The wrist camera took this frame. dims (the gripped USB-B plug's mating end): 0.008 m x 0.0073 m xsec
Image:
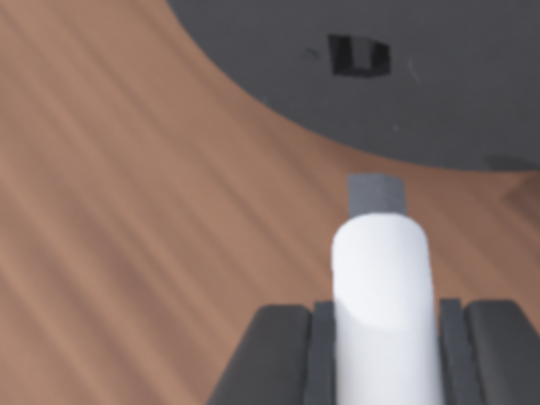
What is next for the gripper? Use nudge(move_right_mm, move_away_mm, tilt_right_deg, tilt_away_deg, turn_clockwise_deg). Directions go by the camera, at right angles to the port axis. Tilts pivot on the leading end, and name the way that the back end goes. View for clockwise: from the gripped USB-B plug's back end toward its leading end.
nudge(-4.9, -11.4, -7, 25, 0)
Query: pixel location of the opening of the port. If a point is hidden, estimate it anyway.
[360, 57]
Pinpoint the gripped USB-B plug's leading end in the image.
[376, 196]
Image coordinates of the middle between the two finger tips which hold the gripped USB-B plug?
[387, 360]
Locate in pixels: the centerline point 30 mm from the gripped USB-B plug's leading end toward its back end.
[387, 358]
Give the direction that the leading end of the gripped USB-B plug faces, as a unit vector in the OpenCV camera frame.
[-0.03, -0.70, 0.71]
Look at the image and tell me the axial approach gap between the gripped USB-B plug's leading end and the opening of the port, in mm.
13.0 mm
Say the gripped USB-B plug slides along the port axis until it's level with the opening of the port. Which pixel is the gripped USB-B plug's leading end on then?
[388, 114]
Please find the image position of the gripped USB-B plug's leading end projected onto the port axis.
[345, 145]
